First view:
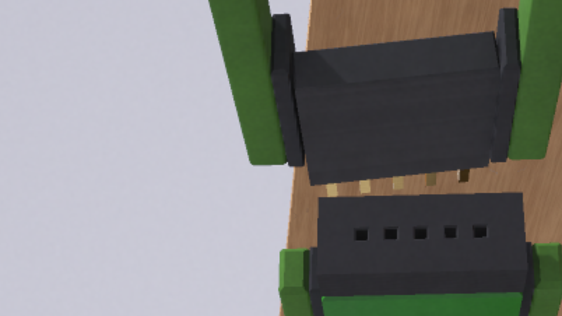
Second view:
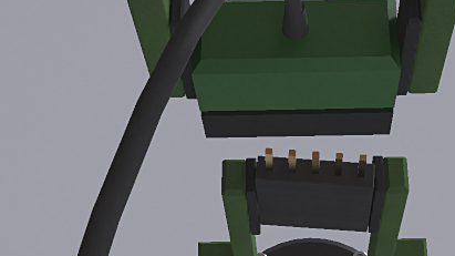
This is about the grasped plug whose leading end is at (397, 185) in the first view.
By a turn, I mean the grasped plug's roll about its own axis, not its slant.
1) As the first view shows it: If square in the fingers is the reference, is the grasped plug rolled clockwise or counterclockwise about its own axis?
counterclockwise
